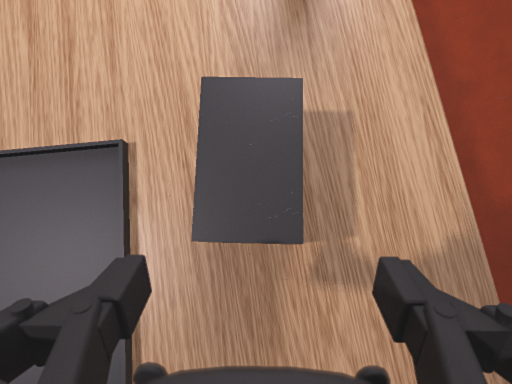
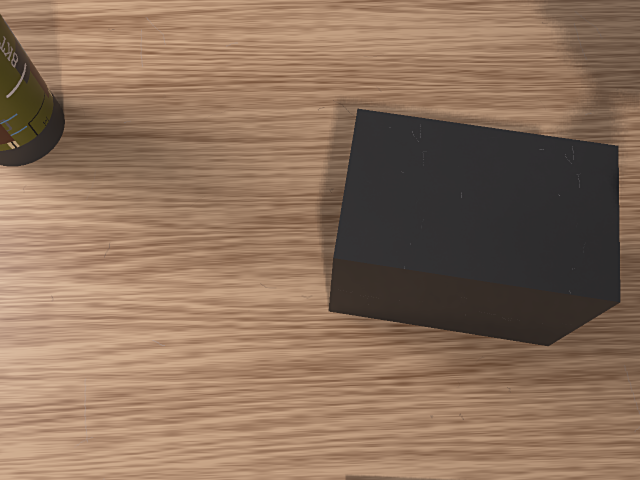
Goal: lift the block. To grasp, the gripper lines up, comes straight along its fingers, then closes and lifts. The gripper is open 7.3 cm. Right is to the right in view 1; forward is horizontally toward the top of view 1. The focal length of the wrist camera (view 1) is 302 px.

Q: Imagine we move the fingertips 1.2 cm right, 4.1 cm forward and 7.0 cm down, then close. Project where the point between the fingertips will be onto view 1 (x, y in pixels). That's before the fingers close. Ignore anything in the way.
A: (282, 189)

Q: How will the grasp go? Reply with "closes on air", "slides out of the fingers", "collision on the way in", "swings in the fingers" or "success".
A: collision on the way in
